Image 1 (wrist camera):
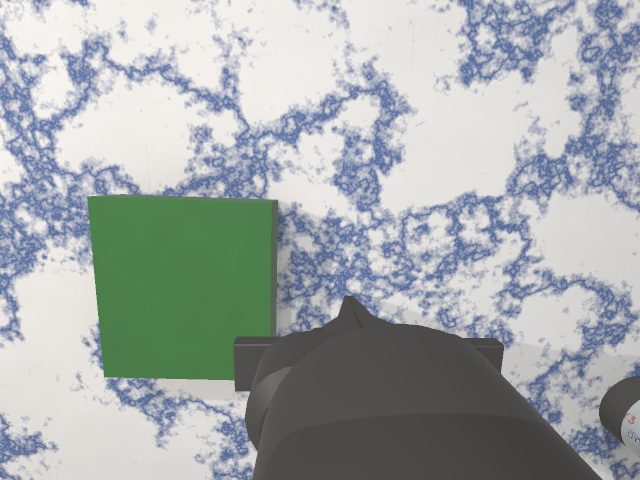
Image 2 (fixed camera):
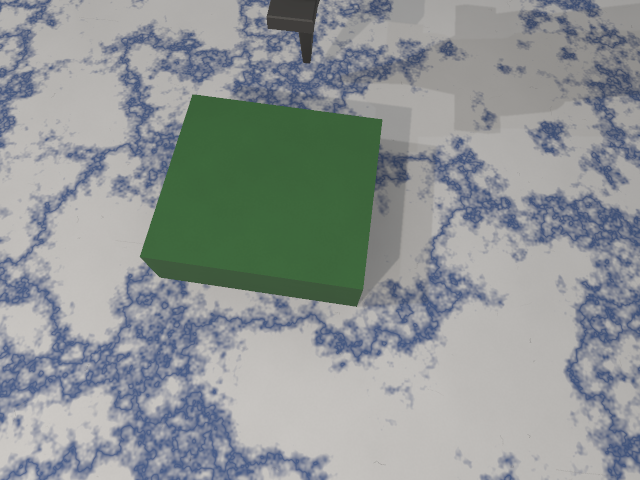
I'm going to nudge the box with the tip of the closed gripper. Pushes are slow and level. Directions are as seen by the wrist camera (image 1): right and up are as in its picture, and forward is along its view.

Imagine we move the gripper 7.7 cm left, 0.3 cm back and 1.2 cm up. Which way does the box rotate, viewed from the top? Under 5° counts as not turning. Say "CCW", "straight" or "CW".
CCW

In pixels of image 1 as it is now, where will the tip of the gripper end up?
(199, 276)

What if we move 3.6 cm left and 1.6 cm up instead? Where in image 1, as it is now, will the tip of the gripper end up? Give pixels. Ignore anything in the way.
(279, 267)

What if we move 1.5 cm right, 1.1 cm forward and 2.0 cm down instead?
(373, 331)

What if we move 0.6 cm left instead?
(338, 298)
